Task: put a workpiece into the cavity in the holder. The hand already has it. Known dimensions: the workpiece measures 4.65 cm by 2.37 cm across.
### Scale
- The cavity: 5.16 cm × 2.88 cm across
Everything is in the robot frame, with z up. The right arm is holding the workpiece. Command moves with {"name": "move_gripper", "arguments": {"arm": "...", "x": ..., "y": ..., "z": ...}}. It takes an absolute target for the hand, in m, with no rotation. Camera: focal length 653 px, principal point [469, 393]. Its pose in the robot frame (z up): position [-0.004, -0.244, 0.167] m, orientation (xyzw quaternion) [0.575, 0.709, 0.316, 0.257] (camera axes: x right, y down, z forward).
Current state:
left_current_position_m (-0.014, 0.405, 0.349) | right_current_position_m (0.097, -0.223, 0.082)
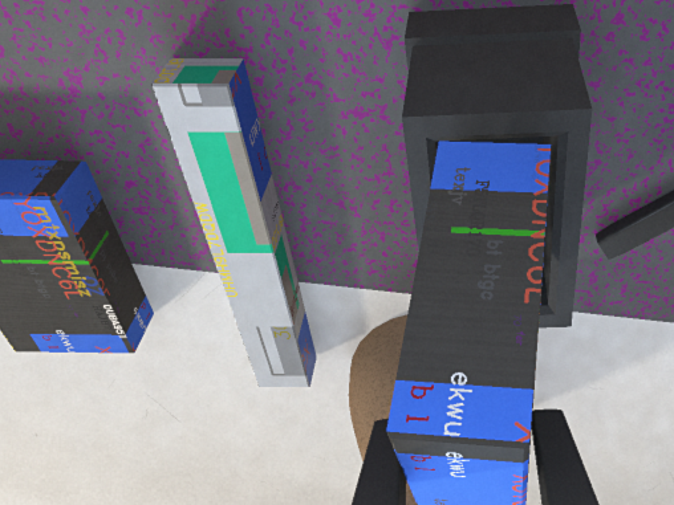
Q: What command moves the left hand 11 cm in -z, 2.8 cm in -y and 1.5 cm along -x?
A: {"name": "move_gripper", "arguments": {"arm": "left", "x": -0.029, "y": 0.377, "z": 0.239}}
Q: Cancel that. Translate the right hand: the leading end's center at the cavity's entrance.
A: {"name": "move_gripper", "arguments": {"arm": "right", "x": 0.107, "y": -0.220, "z": 0.075}}
